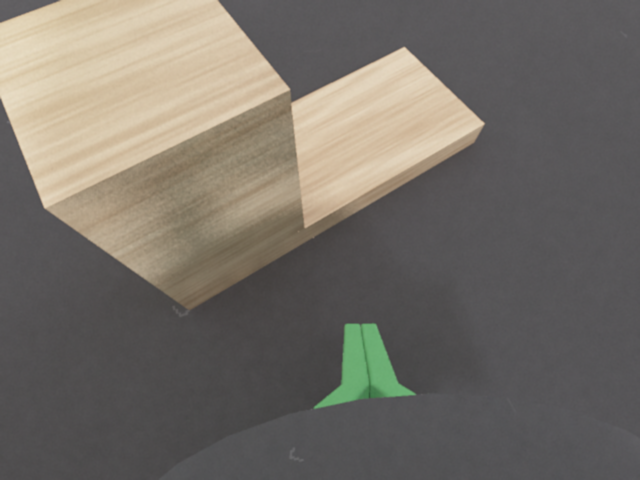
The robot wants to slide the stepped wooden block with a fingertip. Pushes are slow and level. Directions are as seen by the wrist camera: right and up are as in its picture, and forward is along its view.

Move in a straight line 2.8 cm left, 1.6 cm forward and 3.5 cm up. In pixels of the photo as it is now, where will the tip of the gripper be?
(264, 212)

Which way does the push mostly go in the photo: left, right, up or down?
up

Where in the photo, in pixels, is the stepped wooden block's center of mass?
(232, 157)

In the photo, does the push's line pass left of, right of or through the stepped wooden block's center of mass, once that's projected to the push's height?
Through it

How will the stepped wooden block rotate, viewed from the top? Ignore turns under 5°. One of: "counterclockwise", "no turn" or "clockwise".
no turn
